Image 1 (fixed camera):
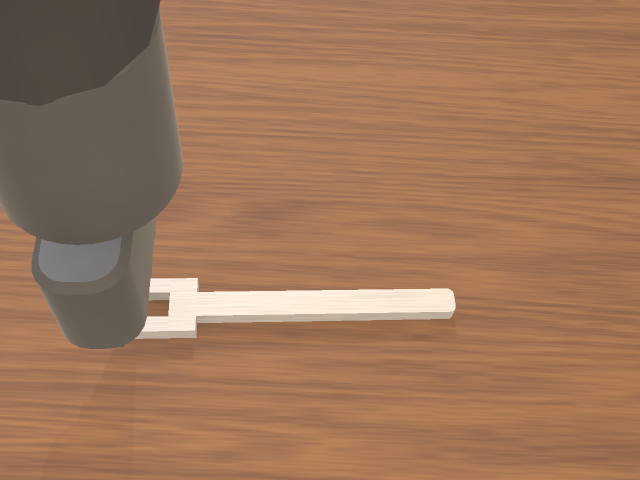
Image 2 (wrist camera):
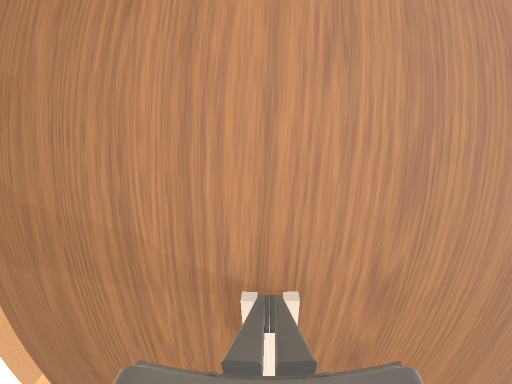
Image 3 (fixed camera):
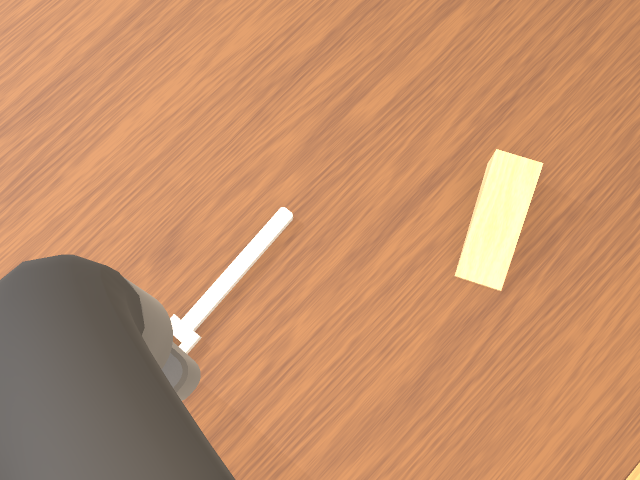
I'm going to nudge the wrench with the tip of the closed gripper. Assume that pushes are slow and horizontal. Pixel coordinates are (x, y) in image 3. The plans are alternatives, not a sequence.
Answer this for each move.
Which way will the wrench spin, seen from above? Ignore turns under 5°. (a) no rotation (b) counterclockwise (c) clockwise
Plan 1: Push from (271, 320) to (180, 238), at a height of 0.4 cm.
b
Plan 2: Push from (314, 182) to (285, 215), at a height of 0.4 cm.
a
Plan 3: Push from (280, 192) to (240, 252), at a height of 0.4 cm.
a
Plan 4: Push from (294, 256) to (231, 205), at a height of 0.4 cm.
b
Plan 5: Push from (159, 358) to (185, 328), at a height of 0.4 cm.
a
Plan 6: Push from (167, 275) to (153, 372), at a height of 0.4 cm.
b
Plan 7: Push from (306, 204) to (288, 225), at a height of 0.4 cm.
a
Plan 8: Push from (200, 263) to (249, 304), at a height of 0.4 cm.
c
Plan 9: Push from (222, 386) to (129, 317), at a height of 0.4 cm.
c
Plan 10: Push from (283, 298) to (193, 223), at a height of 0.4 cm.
b
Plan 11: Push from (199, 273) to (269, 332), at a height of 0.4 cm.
b
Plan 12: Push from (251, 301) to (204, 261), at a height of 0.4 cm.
b
